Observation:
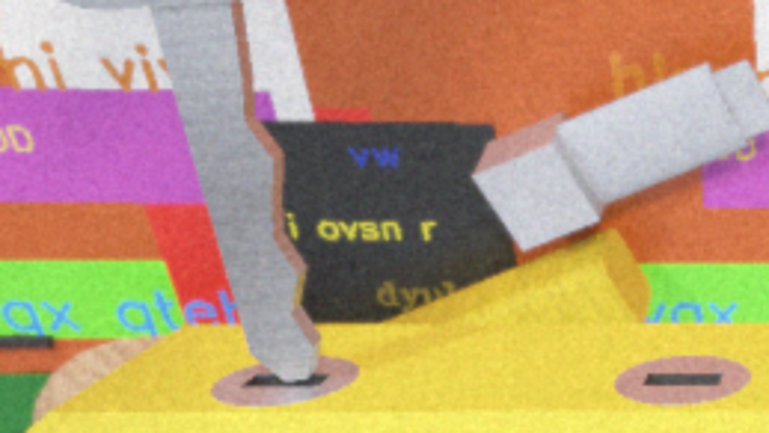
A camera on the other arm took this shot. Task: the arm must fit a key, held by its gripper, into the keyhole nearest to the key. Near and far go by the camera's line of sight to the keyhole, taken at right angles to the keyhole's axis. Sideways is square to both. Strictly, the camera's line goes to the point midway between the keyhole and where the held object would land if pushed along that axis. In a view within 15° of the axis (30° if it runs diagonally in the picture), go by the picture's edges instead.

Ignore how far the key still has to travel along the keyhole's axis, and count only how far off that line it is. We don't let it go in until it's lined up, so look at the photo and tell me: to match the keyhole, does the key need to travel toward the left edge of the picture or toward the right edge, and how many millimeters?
Toward the left edge, 1 mm

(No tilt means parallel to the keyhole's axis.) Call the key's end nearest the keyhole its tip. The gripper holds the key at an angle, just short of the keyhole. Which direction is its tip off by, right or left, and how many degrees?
Right, 4 degrees

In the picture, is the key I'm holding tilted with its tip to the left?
No
